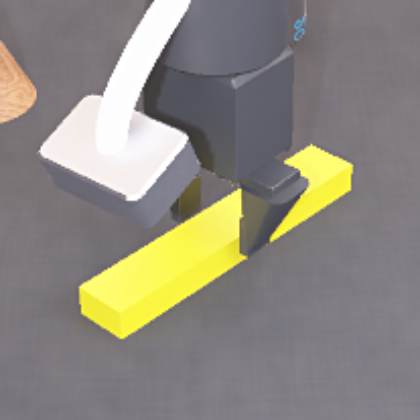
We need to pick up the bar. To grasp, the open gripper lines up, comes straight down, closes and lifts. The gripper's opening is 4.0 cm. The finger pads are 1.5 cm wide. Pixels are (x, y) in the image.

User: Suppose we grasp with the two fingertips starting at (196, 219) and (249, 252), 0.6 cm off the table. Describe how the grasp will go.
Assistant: It's held firmly, and lifts cleanly.
